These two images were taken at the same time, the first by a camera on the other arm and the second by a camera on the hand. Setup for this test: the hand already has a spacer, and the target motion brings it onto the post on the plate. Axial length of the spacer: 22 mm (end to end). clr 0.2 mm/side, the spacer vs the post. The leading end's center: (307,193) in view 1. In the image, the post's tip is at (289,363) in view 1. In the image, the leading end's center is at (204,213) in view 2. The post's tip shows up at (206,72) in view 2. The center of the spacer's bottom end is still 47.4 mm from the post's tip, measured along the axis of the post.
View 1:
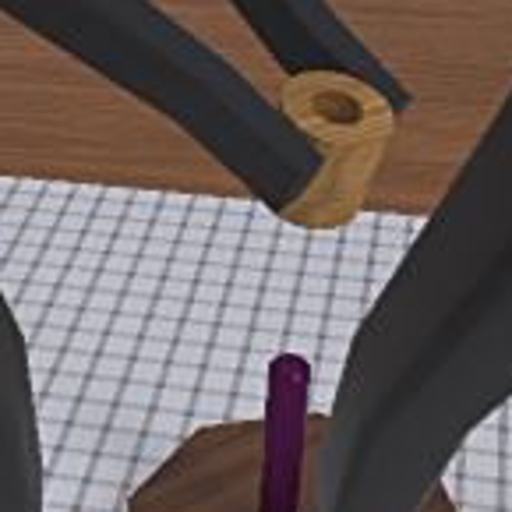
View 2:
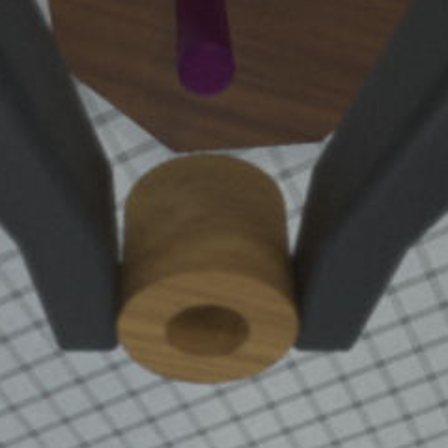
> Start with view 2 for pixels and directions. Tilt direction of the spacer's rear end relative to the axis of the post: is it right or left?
Left
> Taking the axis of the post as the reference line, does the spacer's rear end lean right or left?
Left
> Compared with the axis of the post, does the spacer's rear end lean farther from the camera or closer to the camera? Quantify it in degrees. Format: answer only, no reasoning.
Farther, 14°
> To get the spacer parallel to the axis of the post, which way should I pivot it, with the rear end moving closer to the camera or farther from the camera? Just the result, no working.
Closer
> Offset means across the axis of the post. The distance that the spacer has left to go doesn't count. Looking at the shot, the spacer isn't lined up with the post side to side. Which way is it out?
Left
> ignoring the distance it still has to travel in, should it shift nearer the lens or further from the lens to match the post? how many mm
nearer the lens, 1.8 mm
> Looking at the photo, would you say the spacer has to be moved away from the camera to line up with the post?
No
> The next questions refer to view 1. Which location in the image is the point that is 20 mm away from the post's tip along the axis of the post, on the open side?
(295,294)
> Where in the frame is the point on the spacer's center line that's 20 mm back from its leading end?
(335,114)
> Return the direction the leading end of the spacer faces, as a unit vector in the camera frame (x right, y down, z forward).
[-0.16, 0.57, 0.81]
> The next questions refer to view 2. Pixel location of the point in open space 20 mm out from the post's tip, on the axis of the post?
(210,119)
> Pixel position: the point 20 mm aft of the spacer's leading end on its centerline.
(207,322)
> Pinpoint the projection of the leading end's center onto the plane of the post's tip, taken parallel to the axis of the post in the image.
(196,82)
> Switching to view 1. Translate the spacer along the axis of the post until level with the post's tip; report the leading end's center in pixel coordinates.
(292,370)
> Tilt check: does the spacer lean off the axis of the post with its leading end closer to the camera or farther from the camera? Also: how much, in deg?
Farther, 8°
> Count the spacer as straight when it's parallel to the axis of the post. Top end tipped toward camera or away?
toward
